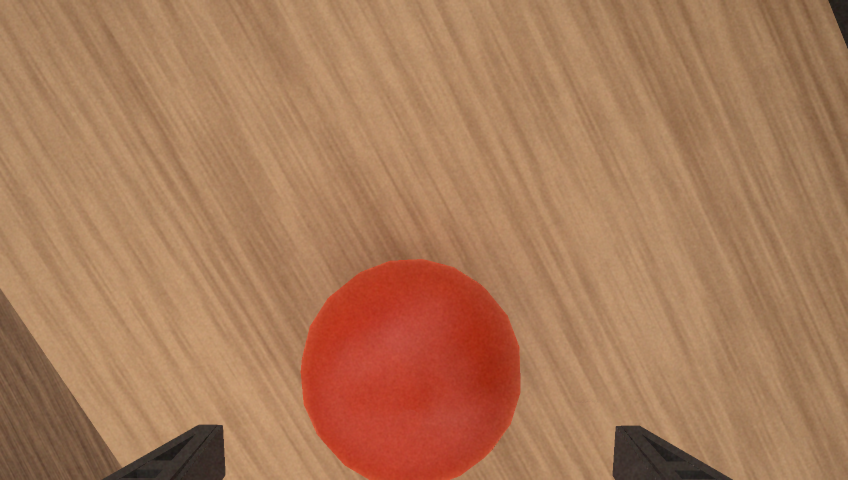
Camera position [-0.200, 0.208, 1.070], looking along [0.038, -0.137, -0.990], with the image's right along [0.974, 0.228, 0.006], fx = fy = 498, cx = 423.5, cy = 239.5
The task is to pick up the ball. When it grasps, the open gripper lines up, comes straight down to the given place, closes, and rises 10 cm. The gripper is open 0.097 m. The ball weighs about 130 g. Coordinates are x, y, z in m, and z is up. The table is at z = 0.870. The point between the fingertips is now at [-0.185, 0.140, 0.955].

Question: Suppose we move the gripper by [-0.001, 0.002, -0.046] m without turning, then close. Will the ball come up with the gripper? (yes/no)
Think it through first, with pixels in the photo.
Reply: Open fingertips: [275, 367] and [560, 368]
Their height above the table: 0.039 m
Way in: clear.
The fingers overlap it by 0.035 m from their tips.
Width at the pads: 0.073 m
Once gripped, the pads press on it about 10° from head-on.
Weight: about 130 g
Center of mass: [411, 367], 0.002 m horizontally from the middle of where it's gripped
The pads can hold that.
Answer: yes

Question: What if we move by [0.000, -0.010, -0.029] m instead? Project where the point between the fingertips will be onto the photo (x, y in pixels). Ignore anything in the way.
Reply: [412, 427]

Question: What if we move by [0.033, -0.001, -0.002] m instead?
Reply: [543, 473]

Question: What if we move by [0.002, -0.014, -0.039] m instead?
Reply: [415, 425]

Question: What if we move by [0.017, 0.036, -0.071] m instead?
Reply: [485, 271]

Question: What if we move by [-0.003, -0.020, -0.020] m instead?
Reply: [393, 469]

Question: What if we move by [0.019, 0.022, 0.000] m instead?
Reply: [515, 384]
